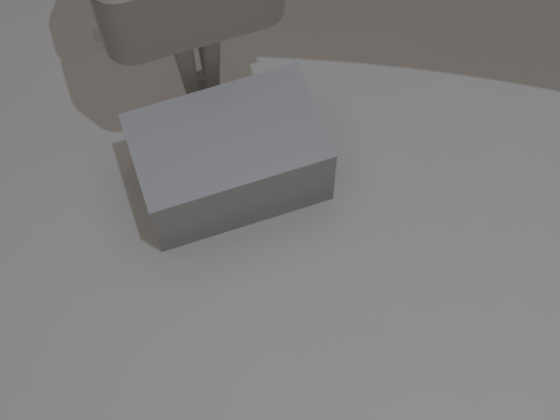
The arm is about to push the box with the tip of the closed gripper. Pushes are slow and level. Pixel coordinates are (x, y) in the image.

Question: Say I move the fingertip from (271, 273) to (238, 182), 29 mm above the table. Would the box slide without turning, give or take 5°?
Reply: Yes
